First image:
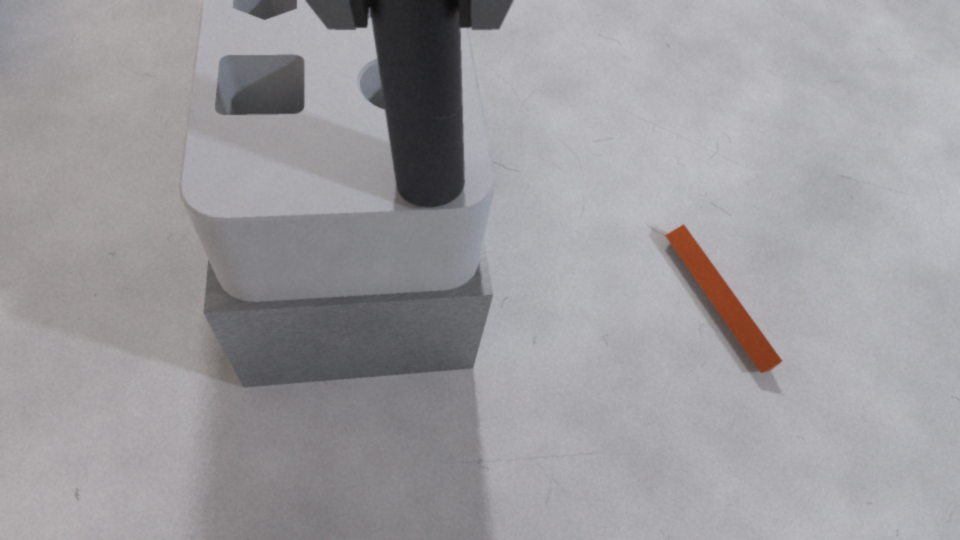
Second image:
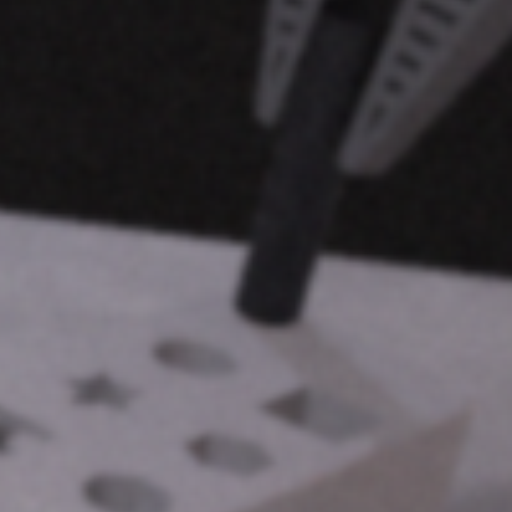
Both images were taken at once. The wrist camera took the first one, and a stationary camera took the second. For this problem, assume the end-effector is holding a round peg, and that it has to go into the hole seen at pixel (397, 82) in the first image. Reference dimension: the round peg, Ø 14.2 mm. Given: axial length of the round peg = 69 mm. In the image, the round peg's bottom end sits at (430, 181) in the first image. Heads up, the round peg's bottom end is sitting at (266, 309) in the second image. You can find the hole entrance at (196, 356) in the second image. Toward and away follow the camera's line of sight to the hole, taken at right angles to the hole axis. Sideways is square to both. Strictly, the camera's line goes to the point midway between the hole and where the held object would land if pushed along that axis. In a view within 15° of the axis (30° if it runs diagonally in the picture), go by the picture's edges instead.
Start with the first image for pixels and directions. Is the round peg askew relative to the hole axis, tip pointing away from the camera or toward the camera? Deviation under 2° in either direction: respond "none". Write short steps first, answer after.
If it were straight, the round peg would be seen about 39° from end-on
It's seen about 44° from end-on
Its upper end leans 44 - 39 = 5° away from the camera, so its tip points toward the camera
Final answer: toward
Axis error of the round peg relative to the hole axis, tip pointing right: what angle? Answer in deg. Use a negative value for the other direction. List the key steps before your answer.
Tip at (430, 181)
30 mm back along its center line: (419, 57)
If it were straight, that would be at (439, 68)
The difference has a component of 20.0 px left
At about 5.97 px/mm, that's 20.0 / 5.97 = 3.4 mm
Its upper end leans asin(3.4 / 30) = 7° that way, so its tip points right
Final answer: 7
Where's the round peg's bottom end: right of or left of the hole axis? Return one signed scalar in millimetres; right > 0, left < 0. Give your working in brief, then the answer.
Tip at (430, 181), hole at (397, 82)
Gap along the axis ≈ 1.2 mm
Pushed straight in, it lands at (430, 185)
Its miss has a component of 36.9 px right
Scale that way ≈ 4.59 px/mm
Offset = 36.9 / 4.59 = 8.0 mm
Final answer: 8.0
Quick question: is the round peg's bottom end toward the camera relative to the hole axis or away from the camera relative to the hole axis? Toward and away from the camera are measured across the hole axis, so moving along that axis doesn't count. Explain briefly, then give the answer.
The first image: tip at (430, 181), hole at (397, 82)
The second image: tip at (266, 309), hole at (196, 356)
Let g be the gap along the axis, d the offset away from the first image's camera, and s the offset to the right in the first image
s ≈ 8.0 mm
In the first image it looks -19.4 mm out along the axis: 0.73 g + 0.68 d - 0.02 s = -19.4
In the second image it looks 12.5 mm out along the axis: 0.91 g - 0.32 d + 0.25 s = 12.5
Solving: g = 1.2 mm, d = -29.5 mm
Final answer: toward
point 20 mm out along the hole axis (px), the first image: (397, 7)
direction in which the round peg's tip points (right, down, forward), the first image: [0.00, 0.59, 0.81]
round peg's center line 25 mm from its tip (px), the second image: (296, 207)
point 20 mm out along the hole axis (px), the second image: (217, 266)
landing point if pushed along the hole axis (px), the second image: (265, 314)
